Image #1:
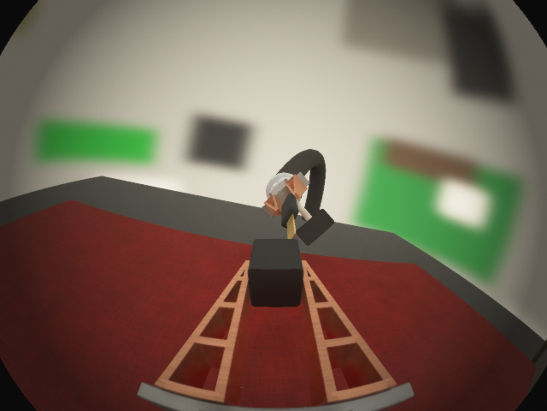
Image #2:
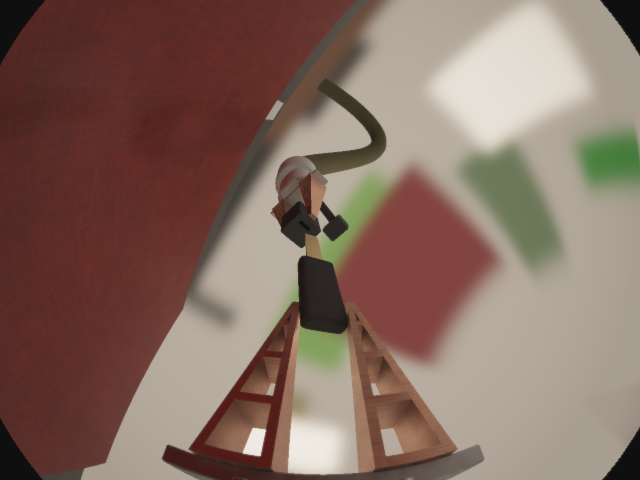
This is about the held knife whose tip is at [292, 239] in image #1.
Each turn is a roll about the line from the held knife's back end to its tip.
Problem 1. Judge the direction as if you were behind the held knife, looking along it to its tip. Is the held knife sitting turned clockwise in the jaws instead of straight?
Yes

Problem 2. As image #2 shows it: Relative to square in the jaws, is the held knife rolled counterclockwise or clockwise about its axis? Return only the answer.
Clockwise

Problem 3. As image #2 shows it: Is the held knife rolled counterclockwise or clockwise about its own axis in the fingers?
Clockwise
